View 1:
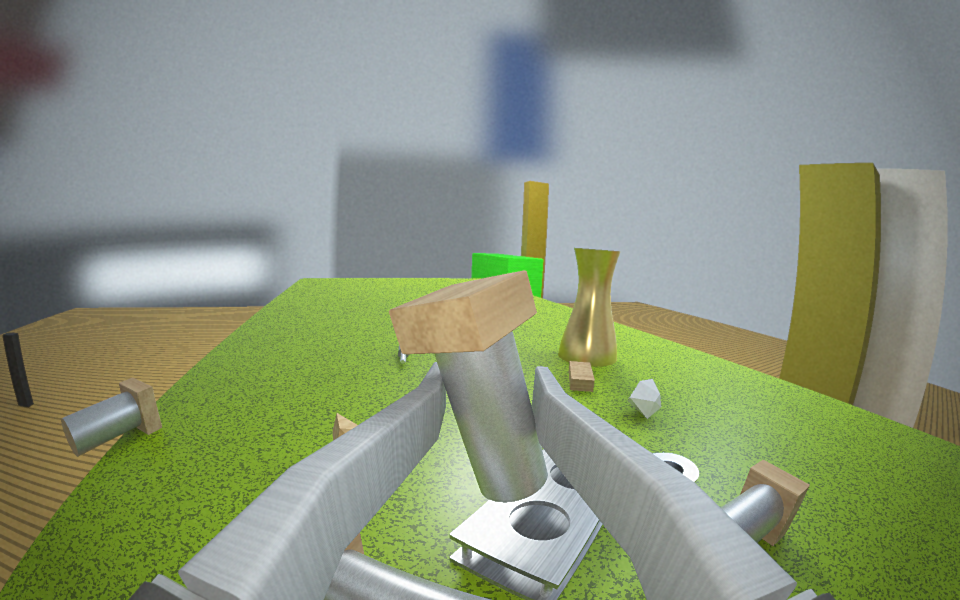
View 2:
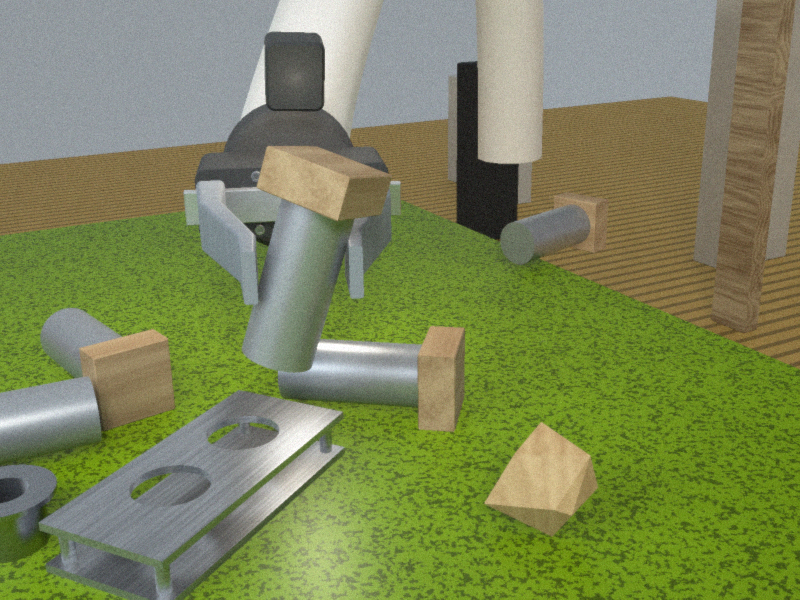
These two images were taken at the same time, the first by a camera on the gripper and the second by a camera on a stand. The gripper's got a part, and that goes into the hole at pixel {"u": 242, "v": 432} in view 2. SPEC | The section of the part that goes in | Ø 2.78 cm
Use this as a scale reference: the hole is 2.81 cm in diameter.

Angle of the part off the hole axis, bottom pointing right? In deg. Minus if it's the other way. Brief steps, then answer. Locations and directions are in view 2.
Bottom at (277, 356)
50 mm back along its center line: (311, 234)
If it were straight, that would be at (269, 230)
The difference has a component of 41.5 px right
At about 2.73 px/mm, that's 41.5 / 2.73 = 15.2 mm
Its top leans asin(15.2 / 50) = 18° that way, so its bottom points left
So: -18

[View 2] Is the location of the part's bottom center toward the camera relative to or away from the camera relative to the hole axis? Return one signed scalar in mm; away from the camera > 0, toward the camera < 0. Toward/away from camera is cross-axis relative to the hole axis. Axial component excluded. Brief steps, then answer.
View 2: bottom at (277, 356), hole at (242, 432)
View 1: bottom at (513, 479), hole at (539, 519)
Let g be the gap along the axis, d the offset away from view 2's camera, and s the offset to the right in view 2
s ≈ 15.1 mm
In view 2 it looks 27.5 mm out along the axis: 0.89 g + 0.45 d - 0.01 s = 27.5
In view 1 it looks 14.5 mm out along the axis: 0.74 g - 0.65 d - 0.18 s = 14.5
Solving: g = 28.2 mm, d = 5.6 mm
So: 5.6

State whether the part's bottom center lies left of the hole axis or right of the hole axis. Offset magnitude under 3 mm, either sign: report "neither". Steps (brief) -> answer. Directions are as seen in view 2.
Bottom at (277, 356), hole at (242, 432)
Gap along the axis ≈ 28.1 mm
Pushed straight in, it lands at (281, 422)
Its miss has a component of 39.1 px right
Scale that way ≈ 2.59 px/mm
Offset = 39.1 / 2.59 = 15.1 mm
So: right

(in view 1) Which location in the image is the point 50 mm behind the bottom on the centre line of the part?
(480, 368)

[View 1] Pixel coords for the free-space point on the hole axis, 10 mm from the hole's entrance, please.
(542, 503)

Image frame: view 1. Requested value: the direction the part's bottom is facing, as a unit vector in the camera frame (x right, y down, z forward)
[0.26, 0.95, 0.15]

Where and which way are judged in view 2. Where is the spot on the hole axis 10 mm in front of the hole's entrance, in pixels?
(241, 408)

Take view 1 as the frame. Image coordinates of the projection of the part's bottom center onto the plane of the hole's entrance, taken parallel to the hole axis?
(507, 528)

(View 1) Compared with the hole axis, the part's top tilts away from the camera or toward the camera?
toward
